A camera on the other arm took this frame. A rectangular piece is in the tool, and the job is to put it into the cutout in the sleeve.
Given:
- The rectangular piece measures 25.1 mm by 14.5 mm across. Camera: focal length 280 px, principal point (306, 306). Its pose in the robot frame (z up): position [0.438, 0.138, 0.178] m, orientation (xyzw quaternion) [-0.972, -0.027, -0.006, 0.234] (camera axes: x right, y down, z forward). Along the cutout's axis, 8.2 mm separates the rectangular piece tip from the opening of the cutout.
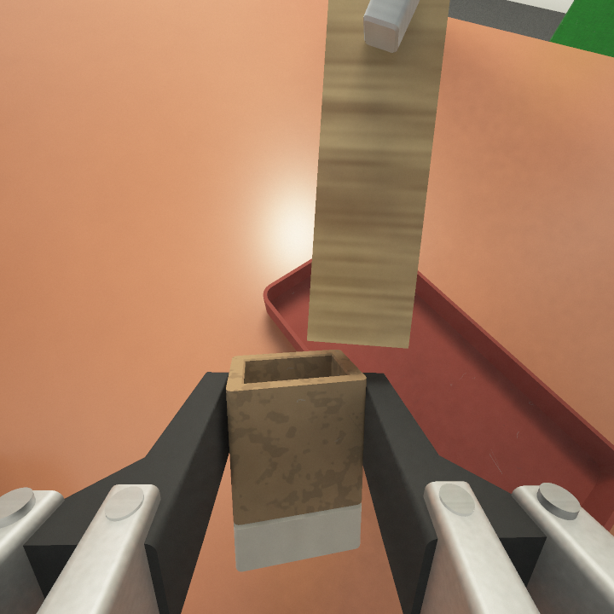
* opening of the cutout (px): (293, 366)
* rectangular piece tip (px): (354, 337)
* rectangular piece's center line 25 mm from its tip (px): (362, 244)
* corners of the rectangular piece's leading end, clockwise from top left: (310, 328), (394, 334), (408, 348), (306, 340)
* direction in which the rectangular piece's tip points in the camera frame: [-0.06, 0.99, 0.15]
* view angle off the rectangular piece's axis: 76 degrees
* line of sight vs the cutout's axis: 68 degrees
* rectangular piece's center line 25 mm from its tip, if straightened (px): (356, 243)
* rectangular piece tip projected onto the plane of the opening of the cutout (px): (353, 365)
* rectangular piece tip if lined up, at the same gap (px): (293, 337)
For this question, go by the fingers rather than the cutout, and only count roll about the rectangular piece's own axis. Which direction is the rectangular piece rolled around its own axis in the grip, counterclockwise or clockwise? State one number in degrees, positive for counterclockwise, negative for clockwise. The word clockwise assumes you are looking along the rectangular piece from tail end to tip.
10
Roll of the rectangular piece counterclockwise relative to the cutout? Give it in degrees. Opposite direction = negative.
-15
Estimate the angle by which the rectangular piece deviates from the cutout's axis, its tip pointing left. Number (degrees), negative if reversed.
3
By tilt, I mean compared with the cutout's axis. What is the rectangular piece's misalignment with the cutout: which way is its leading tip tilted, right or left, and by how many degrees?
Left, 3 degrees
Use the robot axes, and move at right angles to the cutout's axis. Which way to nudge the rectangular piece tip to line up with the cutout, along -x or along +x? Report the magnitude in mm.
16.7 mm -x
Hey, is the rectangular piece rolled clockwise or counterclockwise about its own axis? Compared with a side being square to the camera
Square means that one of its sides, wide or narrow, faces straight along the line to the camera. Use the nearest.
counterclockwise
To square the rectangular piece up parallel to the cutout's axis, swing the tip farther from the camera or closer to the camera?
farther
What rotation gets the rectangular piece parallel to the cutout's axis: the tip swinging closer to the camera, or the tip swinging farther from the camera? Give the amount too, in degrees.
2 degrees farther
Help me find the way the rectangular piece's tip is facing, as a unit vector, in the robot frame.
[-0.01, -0.81, -0.58]
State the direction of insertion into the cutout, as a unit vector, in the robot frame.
[0.06, -0.80, -0.60]
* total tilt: 4 degrees
